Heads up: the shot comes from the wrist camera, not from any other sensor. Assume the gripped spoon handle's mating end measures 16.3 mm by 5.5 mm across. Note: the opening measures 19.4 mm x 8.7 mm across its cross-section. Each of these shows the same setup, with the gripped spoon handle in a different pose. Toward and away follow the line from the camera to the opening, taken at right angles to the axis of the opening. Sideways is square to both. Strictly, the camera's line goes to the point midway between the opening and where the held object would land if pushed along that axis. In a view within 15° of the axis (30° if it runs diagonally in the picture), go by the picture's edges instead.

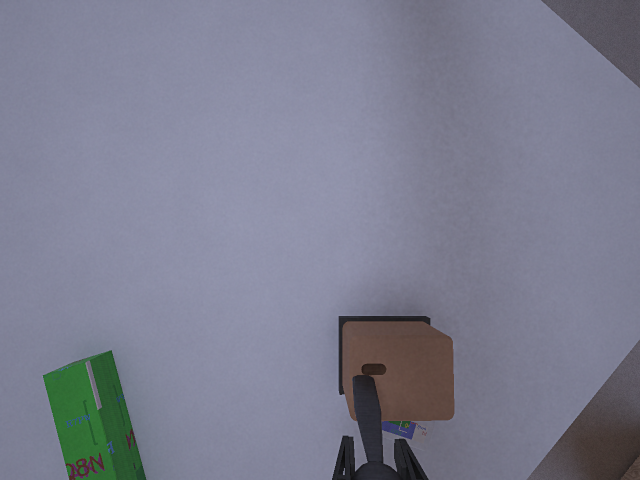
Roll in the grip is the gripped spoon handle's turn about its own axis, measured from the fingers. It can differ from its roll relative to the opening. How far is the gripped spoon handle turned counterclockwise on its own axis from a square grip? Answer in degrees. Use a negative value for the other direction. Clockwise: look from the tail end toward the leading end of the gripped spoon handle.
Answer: 0
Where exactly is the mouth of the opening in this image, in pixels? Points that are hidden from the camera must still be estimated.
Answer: (373, 369)
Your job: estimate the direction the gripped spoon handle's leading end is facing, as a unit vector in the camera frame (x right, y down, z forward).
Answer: [0.07, -0.03, 1.00]

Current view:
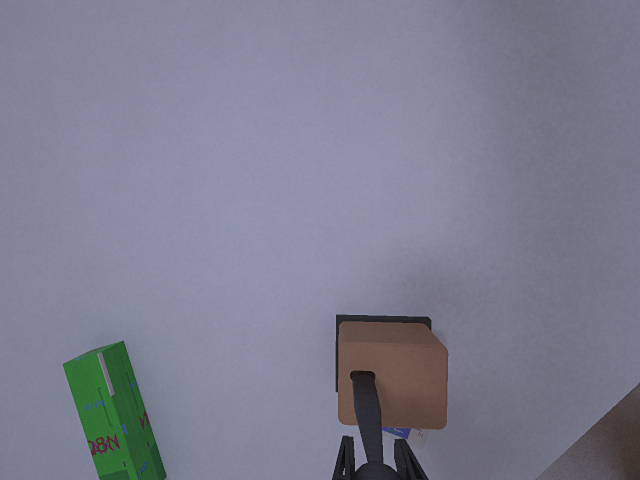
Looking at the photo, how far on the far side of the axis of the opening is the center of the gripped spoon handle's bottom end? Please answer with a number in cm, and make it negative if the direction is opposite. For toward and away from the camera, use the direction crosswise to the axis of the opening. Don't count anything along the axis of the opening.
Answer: 0.00
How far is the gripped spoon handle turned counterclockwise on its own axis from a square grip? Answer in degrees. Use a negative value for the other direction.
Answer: 0
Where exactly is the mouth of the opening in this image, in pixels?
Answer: (362, 376)
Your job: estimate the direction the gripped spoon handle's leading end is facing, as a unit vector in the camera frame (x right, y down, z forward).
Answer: [0.07, -0.03, 1.00]

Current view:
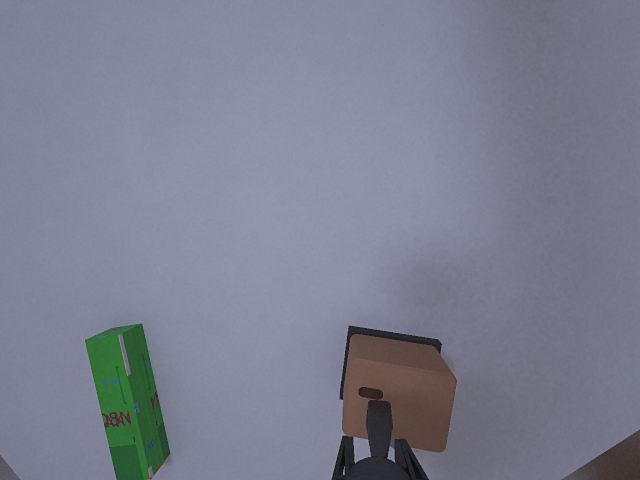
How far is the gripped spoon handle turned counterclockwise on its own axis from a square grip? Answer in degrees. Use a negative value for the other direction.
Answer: 0
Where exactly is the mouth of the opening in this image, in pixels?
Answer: (370, 393)
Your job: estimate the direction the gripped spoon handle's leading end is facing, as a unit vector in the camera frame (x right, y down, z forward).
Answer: [0.19, 0.21, 0.96]

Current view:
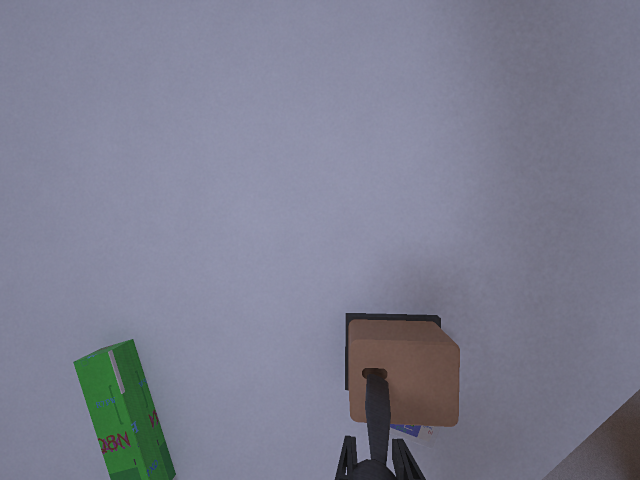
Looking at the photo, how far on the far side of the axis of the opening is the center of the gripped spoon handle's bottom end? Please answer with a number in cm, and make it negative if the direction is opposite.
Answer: 0.19
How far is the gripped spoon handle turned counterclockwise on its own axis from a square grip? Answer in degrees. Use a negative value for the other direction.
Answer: -19
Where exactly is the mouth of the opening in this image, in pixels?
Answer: (374, 373)
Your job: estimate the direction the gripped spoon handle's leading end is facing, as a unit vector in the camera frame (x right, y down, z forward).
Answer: [0.19, -0.03, 0.98]

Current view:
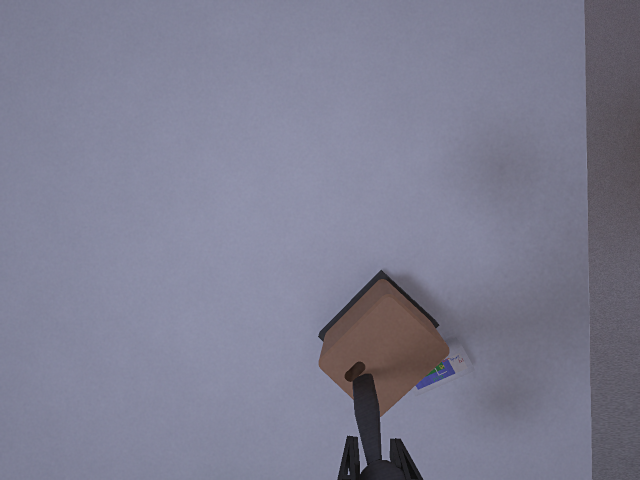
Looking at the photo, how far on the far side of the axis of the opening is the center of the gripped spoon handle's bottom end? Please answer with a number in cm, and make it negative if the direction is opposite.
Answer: 0.20
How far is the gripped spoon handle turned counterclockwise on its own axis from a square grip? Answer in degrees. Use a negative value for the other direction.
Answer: 27
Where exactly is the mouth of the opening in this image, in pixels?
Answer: (354, 371)
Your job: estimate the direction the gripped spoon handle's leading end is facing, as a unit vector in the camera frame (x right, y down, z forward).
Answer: [0.07, -0.03, 1.00]

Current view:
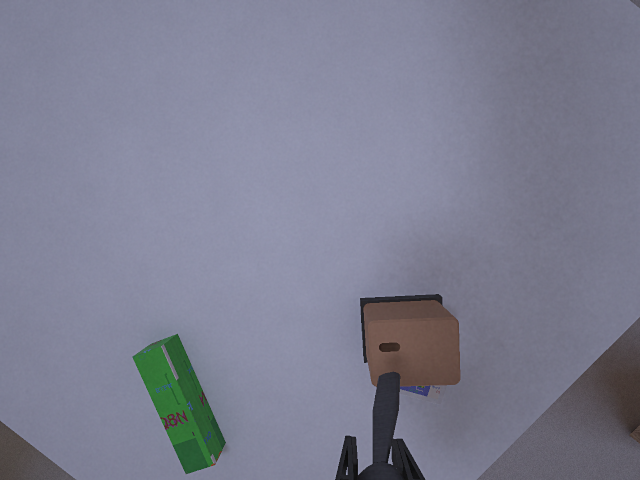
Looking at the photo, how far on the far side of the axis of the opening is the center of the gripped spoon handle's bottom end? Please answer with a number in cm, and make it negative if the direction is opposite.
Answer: -0.68
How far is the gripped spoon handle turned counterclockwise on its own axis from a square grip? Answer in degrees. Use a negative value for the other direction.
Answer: 20
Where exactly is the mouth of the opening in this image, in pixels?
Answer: (389, 347)
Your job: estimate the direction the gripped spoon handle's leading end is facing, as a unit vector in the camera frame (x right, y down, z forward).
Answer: [0.28, -0.08, 0.96]

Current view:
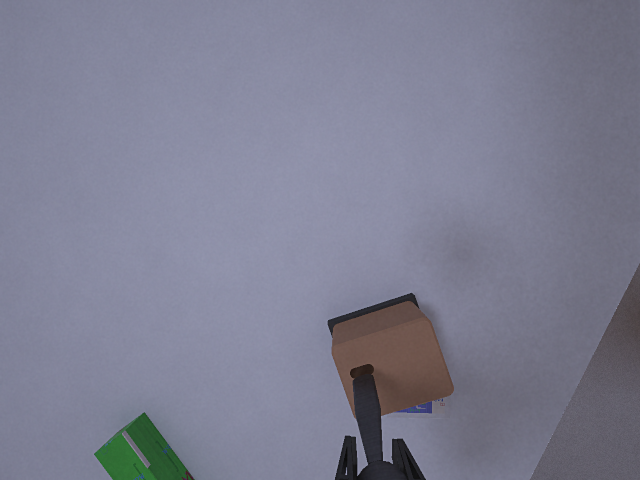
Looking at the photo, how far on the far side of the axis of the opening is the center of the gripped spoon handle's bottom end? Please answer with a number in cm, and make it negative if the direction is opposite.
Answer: -0.02
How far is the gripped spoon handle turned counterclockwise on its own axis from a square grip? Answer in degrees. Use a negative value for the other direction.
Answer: 20
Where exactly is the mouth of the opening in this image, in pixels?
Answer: (361, 371)
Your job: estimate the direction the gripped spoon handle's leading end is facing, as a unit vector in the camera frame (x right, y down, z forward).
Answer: [0.07, -0.03, 1.00]

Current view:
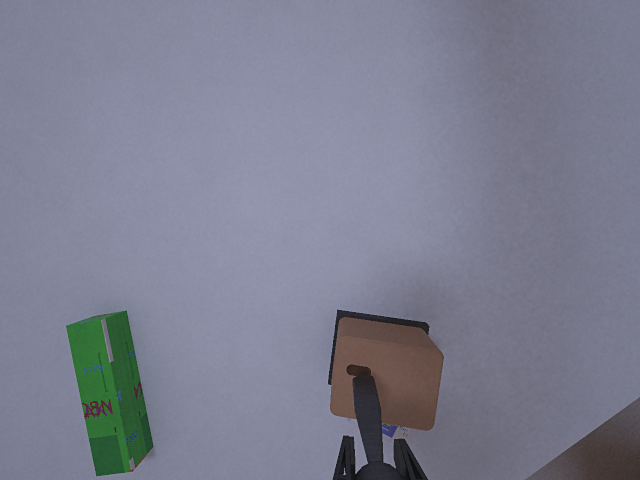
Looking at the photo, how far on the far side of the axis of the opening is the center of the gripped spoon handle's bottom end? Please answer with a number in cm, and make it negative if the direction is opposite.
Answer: 0.10
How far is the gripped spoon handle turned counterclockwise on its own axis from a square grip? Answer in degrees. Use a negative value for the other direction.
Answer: 8
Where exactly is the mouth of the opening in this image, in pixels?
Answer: (358, 371)
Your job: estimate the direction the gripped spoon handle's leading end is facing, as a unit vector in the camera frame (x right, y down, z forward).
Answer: [0.07, -0.03, 1.00]
